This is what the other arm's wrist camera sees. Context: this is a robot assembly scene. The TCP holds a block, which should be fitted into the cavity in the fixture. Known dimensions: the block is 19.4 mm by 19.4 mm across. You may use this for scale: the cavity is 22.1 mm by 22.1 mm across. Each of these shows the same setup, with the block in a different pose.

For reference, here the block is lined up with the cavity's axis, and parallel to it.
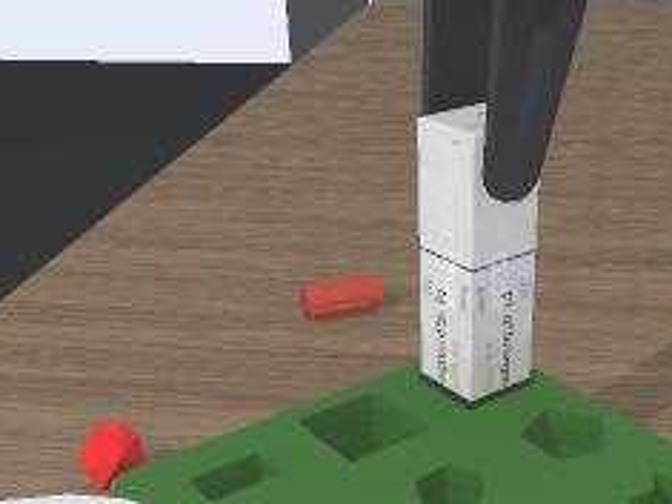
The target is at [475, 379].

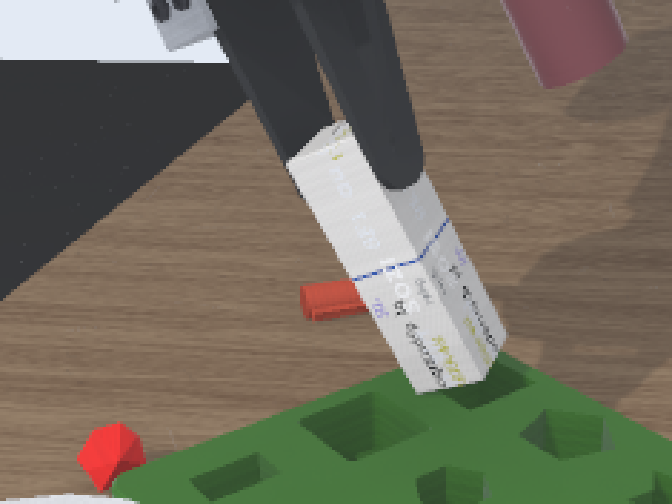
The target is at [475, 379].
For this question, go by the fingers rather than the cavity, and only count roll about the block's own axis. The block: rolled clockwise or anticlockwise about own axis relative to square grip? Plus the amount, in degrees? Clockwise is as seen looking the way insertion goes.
13° anticlockwise

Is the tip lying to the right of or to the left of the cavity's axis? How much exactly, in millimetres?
3.0 mm left

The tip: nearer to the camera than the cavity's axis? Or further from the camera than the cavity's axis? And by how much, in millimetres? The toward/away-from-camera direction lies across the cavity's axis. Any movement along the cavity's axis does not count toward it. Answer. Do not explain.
2.5 mm nearer

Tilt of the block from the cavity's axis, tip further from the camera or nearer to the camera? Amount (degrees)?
0°
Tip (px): [463, 365]
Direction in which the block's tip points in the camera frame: [0.46, 0.77, 0.44]

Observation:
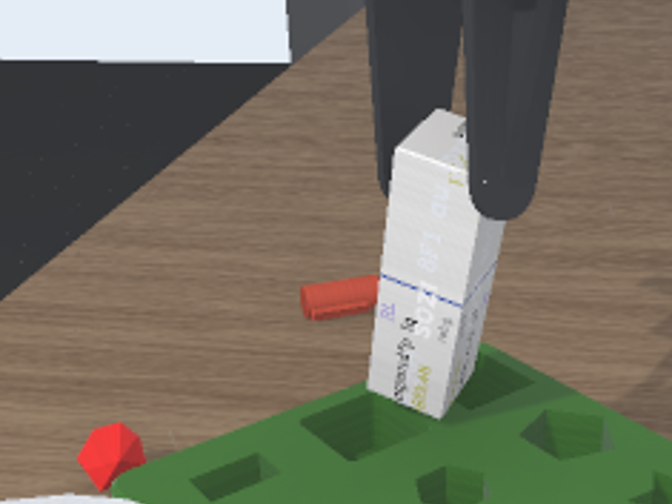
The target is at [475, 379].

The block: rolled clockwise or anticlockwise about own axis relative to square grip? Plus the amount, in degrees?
27° anticlockwise

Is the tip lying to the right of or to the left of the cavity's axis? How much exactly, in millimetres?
13.6 mm left

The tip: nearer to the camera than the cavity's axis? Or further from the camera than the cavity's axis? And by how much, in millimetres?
12.0 mm nearer

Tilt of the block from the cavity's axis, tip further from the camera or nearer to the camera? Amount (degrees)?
14° further
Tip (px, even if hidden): [420, 381]
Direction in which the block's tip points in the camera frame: [-0.11, 0.70, 0.71]

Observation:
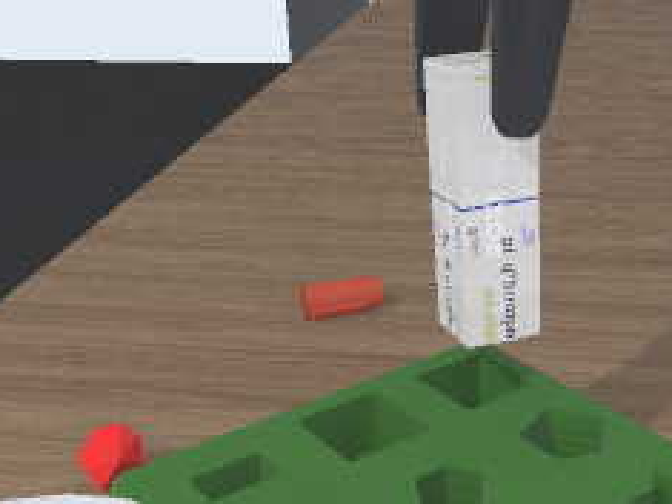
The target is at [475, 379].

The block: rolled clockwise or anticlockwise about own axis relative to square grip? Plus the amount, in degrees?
18° clockwise

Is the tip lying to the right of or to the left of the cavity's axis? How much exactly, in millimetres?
3.3 mm right

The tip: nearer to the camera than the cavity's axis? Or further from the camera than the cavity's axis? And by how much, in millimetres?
3.7 mm further

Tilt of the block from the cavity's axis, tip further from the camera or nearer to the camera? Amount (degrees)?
4° nearer
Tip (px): [489, 329]
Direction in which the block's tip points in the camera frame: [0.08, 0.88, 0.46]

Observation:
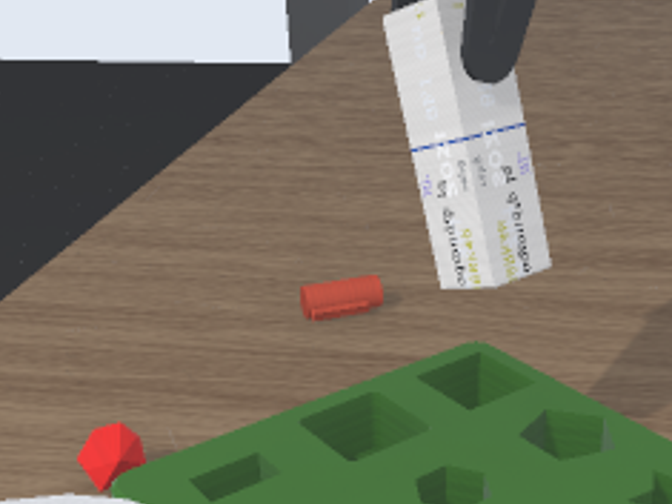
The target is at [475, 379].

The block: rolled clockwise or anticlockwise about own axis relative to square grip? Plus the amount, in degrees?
4° anticlockwise

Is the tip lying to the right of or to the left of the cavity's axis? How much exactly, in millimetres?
4.7 mm right

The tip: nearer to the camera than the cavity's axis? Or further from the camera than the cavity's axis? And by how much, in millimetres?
4.7 mm further

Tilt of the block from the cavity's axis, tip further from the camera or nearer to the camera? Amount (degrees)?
15° nearer
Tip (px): [496, 279]
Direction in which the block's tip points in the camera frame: [0.22, 0.94, 0.27]

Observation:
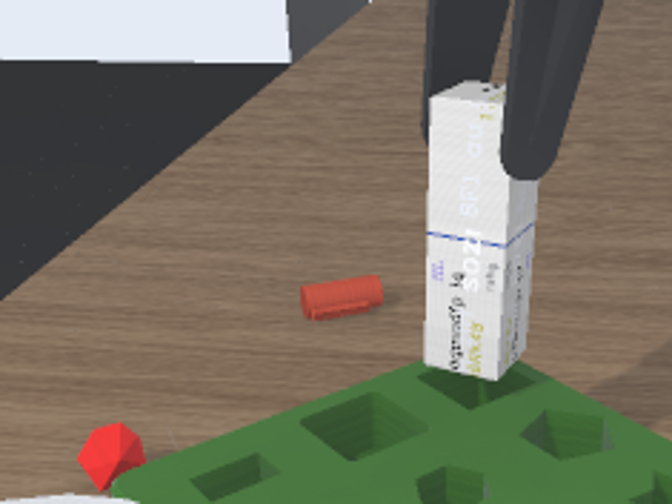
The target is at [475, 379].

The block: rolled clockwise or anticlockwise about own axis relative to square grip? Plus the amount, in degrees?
26° anticlockwise

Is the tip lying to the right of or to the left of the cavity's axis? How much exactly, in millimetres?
0.0 mm

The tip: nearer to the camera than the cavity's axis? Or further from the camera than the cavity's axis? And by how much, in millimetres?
0.0 mm

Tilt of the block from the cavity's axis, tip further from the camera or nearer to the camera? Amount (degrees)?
1° nearer
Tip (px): [475, 358]
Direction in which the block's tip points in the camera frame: [-0.01, 0.87, 0.50]

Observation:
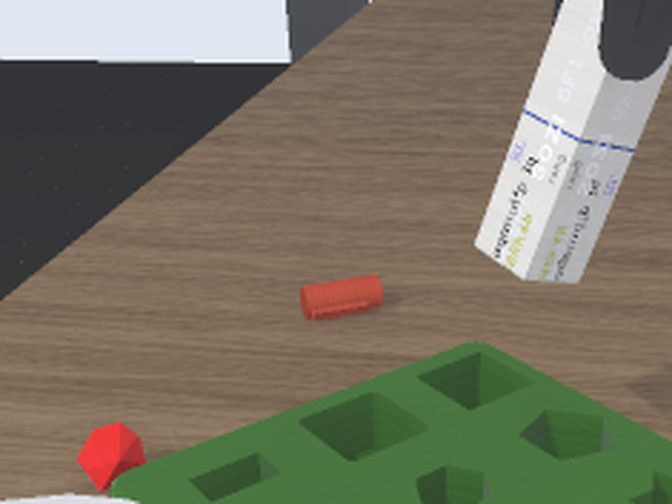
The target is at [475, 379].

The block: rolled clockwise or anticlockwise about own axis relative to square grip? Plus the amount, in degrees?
21° anticlockwise

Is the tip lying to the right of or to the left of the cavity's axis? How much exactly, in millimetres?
11.9 mm right

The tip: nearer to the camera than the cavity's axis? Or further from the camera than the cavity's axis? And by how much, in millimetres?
9.0 mm further

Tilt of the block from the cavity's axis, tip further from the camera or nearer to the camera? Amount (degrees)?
6° nearer
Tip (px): [525, 265]
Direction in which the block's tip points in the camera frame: [-0.31, 0.84, 0.44]

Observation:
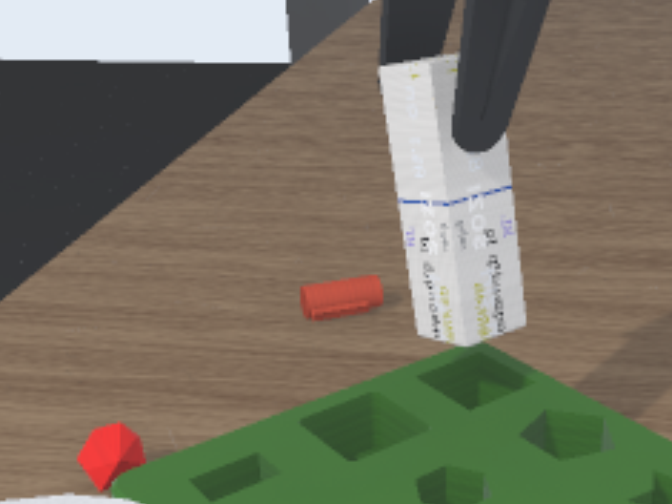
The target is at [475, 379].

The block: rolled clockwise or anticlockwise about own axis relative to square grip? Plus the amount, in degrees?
1° clockwise

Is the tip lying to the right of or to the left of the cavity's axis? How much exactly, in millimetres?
1.0 mm left

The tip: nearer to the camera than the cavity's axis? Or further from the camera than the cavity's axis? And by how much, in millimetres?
1.6 mm further

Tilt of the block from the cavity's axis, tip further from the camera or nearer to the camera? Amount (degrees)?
10° nearer
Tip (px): [471, 331]
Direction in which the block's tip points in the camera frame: [0.15, 0.92, 0.36]
